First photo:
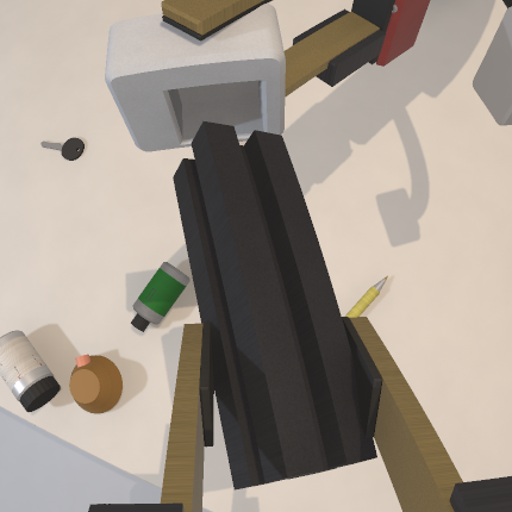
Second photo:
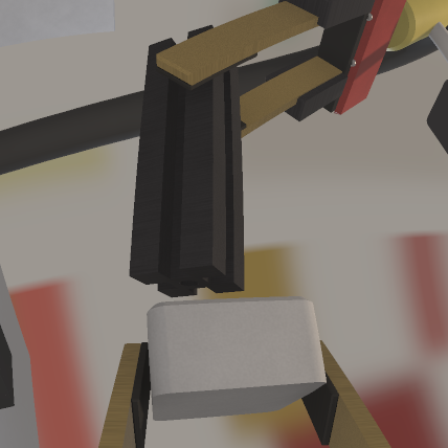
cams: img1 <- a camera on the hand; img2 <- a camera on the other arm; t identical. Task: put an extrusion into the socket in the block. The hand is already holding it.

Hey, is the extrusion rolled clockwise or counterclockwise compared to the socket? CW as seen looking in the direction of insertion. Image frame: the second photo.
Clockwise

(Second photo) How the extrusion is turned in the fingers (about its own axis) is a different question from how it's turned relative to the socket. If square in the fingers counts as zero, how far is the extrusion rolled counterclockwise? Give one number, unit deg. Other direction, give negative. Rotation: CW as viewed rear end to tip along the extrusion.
-26

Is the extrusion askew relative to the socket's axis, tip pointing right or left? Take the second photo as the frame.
Left

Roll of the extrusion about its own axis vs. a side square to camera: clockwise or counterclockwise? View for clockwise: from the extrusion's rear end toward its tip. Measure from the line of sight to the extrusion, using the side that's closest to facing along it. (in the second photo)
Clockwise

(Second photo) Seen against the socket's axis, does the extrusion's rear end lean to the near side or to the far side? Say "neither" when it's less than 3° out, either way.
Near side

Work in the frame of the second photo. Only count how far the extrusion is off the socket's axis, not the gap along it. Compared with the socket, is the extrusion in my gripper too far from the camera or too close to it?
It's too close to the camera.

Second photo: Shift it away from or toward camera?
Away

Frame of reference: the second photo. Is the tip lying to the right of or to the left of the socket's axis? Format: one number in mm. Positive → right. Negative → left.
-5

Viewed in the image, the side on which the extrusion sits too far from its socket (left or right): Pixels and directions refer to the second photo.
Left
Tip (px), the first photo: [226, 155]
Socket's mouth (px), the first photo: [219, 114]
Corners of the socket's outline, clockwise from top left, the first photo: [167, 92], [261, 82], [263, 135], [183, 142]
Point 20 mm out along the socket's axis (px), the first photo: [222, 158]
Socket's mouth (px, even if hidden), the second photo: [209, 324]
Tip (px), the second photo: [189, 283]
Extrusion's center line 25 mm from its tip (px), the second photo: [191, 218]
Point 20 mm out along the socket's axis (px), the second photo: [203, 271]
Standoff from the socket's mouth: 15 mm
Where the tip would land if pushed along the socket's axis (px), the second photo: [193, 324]
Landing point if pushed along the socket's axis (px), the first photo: [223, 123]

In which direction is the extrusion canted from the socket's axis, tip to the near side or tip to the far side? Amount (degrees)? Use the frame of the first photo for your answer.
Far side, 7°

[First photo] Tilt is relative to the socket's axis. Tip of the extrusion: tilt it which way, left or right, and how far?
8° to the right
